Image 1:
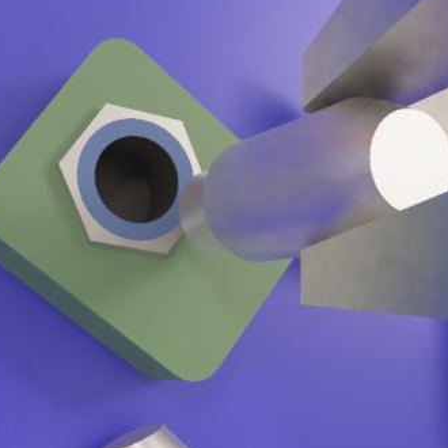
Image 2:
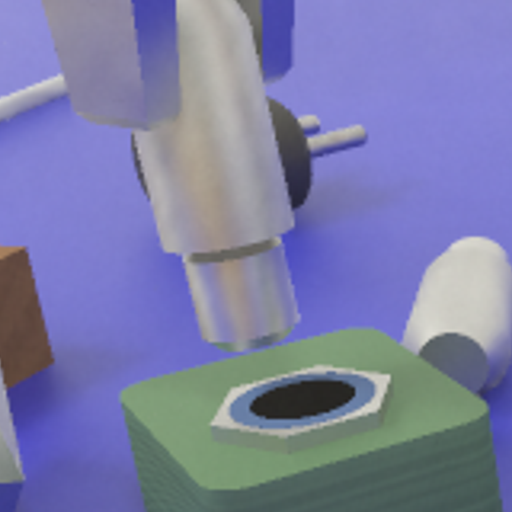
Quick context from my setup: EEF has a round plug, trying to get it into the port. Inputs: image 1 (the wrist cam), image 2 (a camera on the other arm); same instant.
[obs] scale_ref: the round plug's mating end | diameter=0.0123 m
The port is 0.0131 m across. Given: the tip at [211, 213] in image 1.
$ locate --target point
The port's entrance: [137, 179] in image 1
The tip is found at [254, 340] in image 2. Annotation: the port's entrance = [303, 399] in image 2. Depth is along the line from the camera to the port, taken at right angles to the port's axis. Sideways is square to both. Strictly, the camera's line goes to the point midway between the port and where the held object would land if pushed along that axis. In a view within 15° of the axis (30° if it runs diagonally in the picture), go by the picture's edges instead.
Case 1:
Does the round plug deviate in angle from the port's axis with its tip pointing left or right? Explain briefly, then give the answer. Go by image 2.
Tip at [254, 340]
30 mm back along its center line: [199, 109]
If it were straight, that would be at [209, 111]
The difference has a component of 10.0 px left
At about 8.5 px/mm, that's 10.0 / 8.5 = 1.2 mm
Its rear end leans asin(1.2 / 30) = 2° that way, so its tip points right
Answer: Right
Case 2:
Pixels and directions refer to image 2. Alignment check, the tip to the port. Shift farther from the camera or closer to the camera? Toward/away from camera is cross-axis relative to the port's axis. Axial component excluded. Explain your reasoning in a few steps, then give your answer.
Image 2: tip at [254, 340], port at [303, 399]
Image 1: tip at [211, 213], port at [137, 179]
Let g be the gap along the axis, d the offset away from image 2's camera, and s the offset to the right in image 2
s ≈ -4.6 mm
In image 2 it looks 8.5 mm out along the axis: 0.94 g + 0.35 d = 8.5
In image 1 it looks 9.8 mm across the axis (down is positive): 1.0 d + 0.06 s = 9.8
Solving: g = 5.3 mm, d = 10.1 mm
Answer: Closer
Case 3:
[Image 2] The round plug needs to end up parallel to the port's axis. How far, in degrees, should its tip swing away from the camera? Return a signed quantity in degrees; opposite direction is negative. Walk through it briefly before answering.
Tip at [254, 340]
30 mm back along its center line: [199, 109]
If it were straight, that would be at [209, 111]
The difference has a component of 3.5 px farther from the camera
At about 1.67 px/mm, that's 3.5 / 1.67 = 2.1 mm
Its rear end leans asin(2.1 / 30) = 4° that way, so its tip points closer to the camera
Answer: 4
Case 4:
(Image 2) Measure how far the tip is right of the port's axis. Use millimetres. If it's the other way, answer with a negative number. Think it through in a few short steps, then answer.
Tip at [254, 340], port at [303, 399]
Gap along the axis ≈ 5.3 mm
Pushed straight in, it lands at [261, 378]
Its miss has a component of 37.1 px left
Scale that way ≈ 8.12 px/mm
Offset = 37.1 / 8.12 = 4.6 mm
Answer: -4.6
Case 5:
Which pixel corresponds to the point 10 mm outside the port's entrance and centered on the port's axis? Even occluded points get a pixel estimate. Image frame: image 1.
[158, 166]
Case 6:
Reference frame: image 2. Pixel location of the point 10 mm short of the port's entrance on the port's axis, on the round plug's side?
[289, 324]
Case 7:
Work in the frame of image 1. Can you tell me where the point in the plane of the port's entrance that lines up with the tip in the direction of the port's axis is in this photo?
[198, 218]
